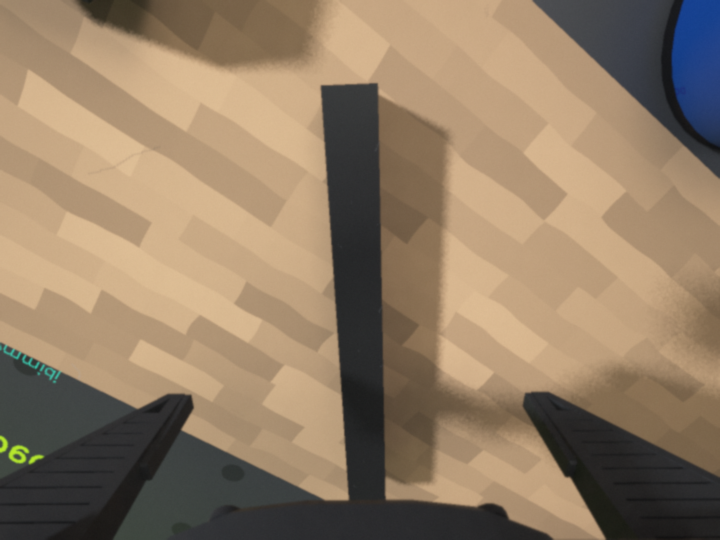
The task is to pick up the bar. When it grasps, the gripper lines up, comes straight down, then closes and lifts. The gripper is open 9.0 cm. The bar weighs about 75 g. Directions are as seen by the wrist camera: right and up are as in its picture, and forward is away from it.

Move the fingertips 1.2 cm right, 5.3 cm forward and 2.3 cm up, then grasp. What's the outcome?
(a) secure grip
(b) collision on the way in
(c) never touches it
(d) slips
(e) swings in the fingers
a

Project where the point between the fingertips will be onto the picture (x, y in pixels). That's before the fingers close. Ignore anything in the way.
(387, 299)

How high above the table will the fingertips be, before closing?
0.9 cm

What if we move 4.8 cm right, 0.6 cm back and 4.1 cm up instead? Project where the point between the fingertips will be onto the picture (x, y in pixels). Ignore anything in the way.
(544, 249)

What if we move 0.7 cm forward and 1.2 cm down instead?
(358, 431)
